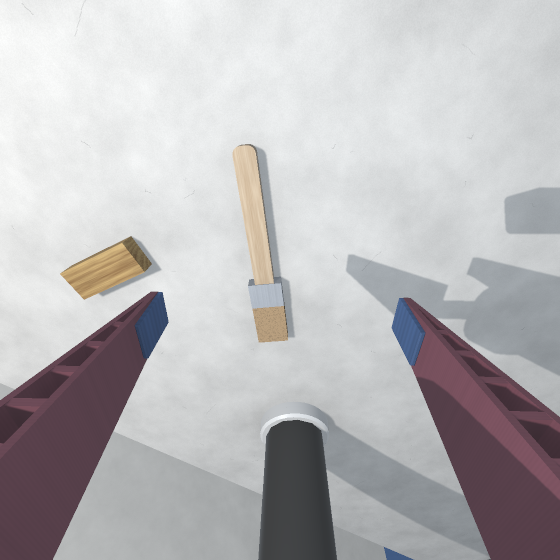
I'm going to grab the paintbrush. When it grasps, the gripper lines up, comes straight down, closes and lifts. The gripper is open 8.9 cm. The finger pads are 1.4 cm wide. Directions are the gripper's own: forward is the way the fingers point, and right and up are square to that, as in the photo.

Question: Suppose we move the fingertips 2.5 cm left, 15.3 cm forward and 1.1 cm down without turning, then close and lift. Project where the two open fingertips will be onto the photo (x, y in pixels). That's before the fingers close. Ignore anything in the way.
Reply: [201, 215] and [304, 218]

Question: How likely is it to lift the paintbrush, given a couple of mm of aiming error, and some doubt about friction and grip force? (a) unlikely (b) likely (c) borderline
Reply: b

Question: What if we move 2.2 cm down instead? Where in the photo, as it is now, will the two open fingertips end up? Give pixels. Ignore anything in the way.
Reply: [174, 348] and [384, 354]

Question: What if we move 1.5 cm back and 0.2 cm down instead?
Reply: [152, 335] and [407, 342]

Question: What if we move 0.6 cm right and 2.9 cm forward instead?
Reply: [200, 272] and [387, 277]

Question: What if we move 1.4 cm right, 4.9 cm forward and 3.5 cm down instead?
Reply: [228, 309] and [378, 313]
